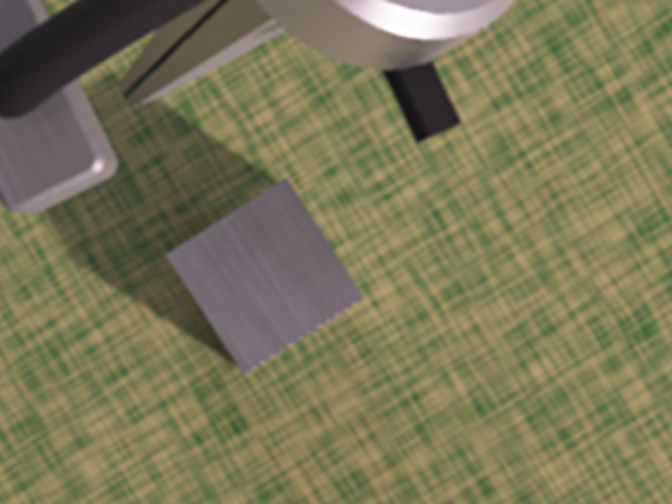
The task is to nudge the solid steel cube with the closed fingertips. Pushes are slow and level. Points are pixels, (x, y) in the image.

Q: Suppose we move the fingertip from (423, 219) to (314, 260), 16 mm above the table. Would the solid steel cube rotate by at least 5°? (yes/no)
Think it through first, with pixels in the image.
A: In the image, it goes mostly left.
The center of mass is at (266, 278).
The push's line passes through the center of mass.
Pushing left, through the center of mass, slides it with almost no turn.
Answer: no
